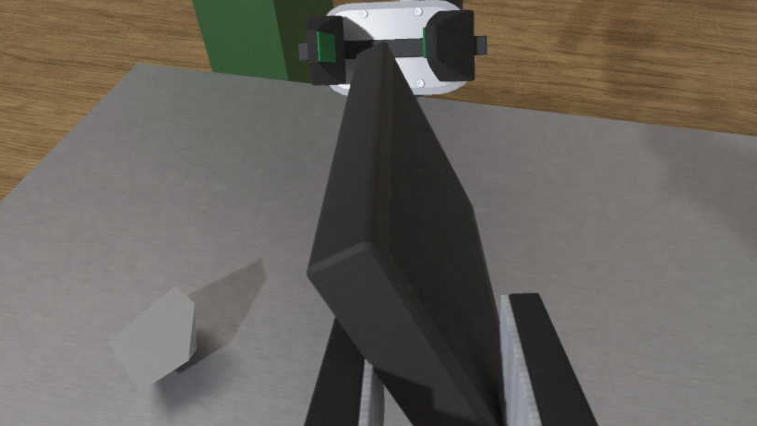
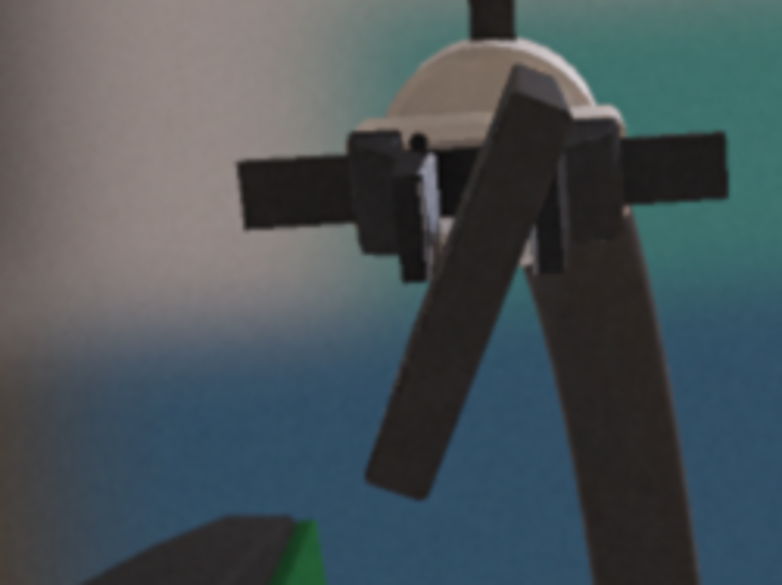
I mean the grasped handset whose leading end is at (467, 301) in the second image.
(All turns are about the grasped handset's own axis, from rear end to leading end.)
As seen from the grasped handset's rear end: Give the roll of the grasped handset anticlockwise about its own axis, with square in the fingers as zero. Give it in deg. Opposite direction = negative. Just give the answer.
25.1
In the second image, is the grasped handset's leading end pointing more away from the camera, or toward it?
toward
